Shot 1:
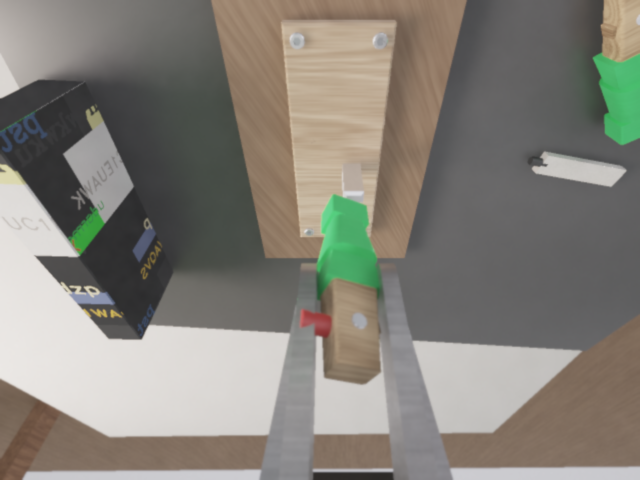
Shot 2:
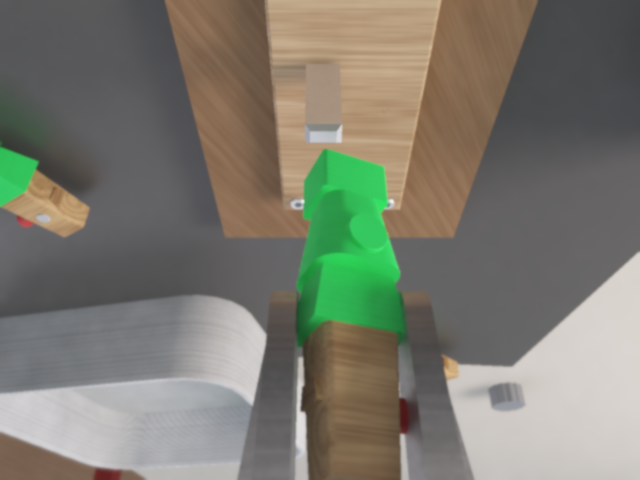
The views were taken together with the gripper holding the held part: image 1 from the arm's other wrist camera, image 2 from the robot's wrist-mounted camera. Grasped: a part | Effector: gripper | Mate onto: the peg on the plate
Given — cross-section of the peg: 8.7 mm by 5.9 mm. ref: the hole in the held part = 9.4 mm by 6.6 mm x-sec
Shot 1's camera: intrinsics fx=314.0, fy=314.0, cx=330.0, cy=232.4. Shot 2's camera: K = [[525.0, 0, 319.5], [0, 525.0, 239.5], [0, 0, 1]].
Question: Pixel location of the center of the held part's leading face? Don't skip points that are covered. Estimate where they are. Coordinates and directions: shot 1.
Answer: (343, 210)

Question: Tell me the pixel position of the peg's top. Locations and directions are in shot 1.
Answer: (353, 198)

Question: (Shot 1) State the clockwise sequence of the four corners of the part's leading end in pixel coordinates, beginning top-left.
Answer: (332, 192), (367, 205), (353, 226), (320, 215)

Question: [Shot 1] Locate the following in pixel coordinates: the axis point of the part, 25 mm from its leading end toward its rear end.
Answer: (346, 256)

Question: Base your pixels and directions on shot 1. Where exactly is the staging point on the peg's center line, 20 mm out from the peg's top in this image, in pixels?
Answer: (356, 230)

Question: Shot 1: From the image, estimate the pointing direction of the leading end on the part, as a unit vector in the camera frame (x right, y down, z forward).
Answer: [0.00, -0.69, 0.73]

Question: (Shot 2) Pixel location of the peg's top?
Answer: (323, 136)

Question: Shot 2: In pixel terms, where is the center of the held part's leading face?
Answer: (343, 174)

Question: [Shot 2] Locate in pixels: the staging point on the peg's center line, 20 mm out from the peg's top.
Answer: (323, 202)

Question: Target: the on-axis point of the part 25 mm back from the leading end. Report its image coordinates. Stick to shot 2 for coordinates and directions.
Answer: (346, 266)

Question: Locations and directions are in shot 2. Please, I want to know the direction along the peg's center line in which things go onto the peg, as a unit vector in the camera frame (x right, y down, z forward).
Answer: [0.00, -0.82, 0.58]

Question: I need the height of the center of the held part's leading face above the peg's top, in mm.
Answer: 10

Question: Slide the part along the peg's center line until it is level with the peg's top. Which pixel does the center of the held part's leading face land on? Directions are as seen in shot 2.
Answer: (342, 142)

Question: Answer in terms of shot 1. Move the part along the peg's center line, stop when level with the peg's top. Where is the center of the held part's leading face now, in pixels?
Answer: (343, 195)

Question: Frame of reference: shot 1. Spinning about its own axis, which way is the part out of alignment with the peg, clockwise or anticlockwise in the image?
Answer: It's out clockwise.

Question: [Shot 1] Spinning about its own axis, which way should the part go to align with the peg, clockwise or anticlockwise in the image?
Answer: It should go anticlockwise.

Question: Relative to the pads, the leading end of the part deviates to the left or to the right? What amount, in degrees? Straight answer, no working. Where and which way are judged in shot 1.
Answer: 0°

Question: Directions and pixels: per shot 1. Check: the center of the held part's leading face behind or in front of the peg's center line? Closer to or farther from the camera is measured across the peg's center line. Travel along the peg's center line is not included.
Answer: In front

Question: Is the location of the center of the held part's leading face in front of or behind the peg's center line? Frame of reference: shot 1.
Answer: In front

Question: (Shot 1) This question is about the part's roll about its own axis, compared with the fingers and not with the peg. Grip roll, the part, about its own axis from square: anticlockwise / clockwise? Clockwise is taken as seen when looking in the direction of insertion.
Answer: Clockwise
